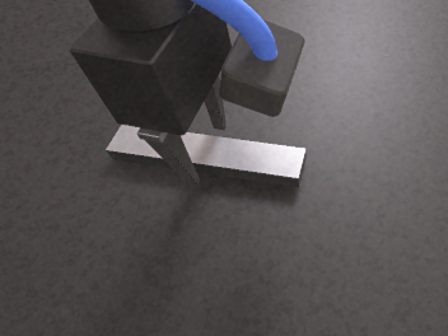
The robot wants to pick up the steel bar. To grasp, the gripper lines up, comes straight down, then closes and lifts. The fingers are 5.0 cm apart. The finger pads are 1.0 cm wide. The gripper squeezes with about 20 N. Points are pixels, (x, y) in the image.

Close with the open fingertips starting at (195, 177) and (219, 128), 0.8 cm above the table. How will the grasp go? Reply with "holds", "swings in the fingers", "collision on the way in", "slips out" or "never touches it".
holds
